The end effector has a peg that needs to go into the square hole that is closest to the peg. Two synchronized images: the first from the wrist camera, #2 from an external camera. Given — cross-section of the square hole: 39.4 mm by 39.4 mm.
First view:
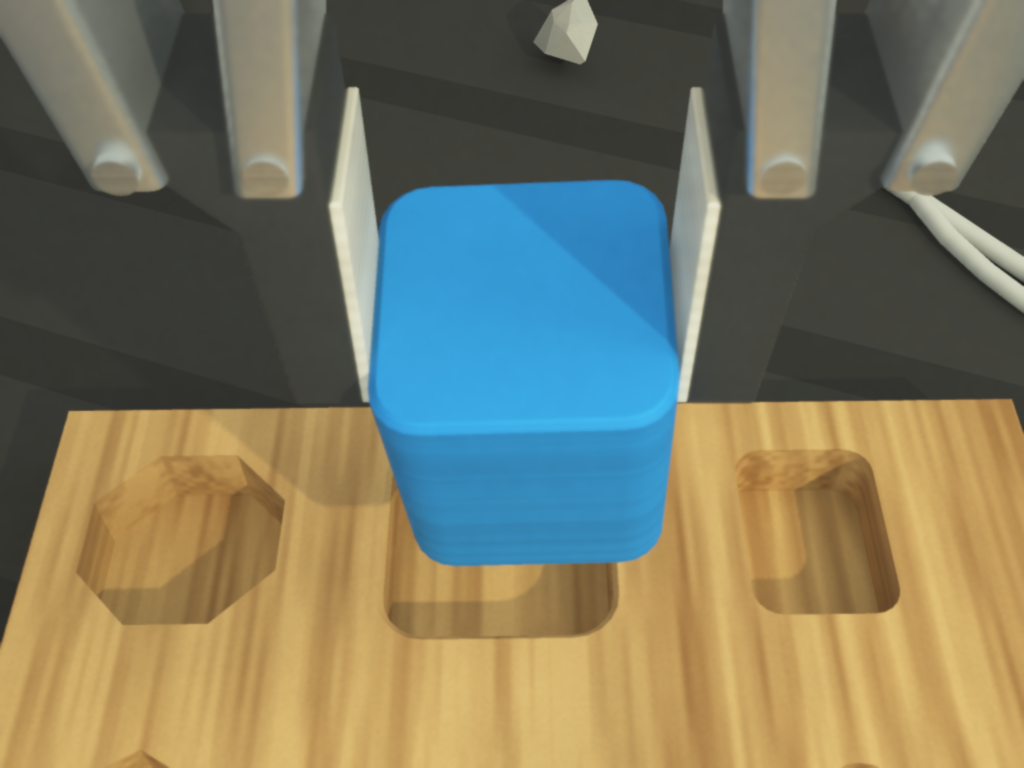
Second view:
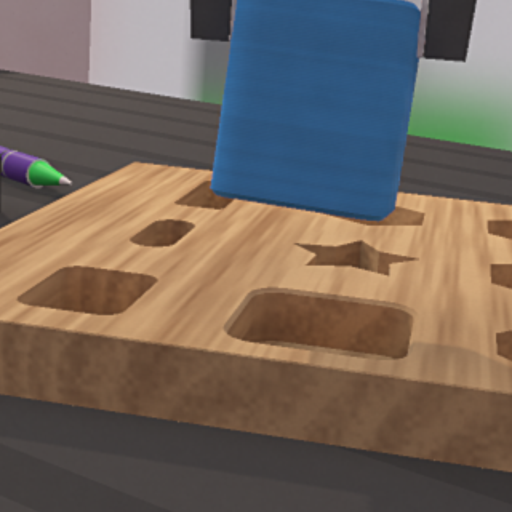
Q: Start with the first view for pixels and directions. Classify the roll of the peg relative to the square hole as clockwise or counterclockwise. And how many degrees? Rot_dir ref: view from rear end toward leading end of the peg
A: 0 degrees
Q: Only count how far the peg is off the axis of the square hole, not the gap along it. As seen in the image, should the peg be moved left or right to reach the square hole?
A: Left
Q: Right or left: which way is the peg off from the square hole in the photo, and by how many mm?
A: Right, 7 mm
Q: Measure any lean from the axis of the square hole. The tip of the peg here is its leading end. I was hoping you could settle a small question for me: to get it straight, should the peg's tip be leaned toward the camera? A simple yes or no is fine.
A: Yes
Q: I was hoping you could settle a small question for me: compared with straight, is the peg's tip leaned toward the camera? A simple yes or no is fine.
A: No
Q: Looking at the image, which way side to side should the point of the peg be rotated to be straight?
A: Left
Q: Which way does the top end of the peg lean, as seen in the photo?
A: Left
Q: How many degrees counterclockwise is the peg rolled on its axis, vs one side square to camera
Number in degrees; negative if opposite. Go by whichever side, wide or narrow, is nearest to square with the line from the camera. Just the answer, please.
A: -4
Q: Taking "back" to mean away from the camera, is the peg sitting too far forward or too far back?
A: too far forward
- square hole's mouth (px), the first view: [498, 531]
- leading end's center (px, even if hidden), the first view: [537, 453]
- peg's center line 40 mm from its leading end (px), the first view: [524, 316]
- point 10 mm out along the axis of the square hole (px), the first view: [496, 500]
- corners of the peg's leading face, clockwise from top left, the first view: [429, 361], [643, 354], [657, 557], [420, 562]
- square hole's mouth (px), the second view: [324, 320]
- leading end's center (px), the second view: [306, 204]
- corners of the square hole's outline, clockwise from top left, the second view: [258, 285], [416, 306], [405, 362], [220, 336]
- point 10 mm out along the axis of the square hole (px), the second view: [328, 278]
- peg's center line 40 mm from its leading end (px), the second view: [333, 24]
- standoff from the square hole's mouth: 26 mm
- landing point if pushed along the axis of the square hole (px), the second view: [296, 314]
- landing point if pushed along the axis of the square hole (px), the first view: [537, 539]
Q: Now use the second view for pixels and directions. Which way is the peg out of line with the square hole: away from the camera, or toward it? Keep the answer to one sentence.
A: It is out of line away from the camera.
